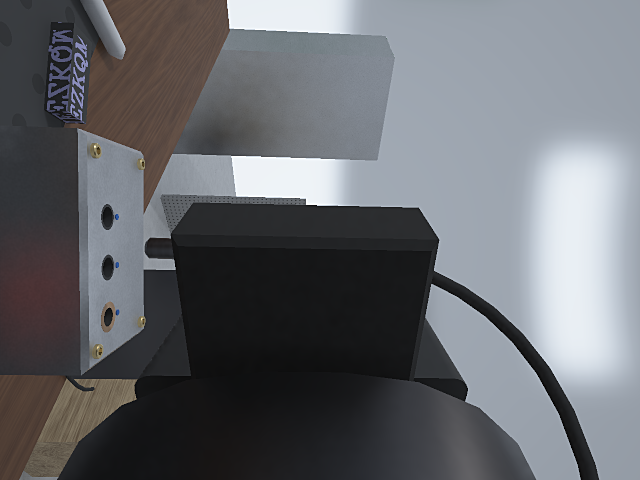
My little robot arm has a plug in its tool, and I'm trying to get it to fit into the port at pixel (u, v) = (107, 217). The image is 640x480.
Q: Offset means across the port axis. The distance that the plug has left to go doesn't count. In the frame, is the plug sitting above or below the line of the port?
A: Below
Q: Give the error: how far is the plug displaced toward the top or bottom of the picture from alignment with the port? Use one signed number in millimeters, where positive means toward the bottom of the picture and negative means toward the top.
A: +9 mm
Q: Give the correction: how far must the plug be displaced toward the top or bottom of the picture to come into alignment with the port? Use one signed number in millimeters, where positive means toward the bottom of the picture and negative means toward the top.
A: -9 mm
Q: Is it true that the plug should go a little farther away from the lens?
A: Yes
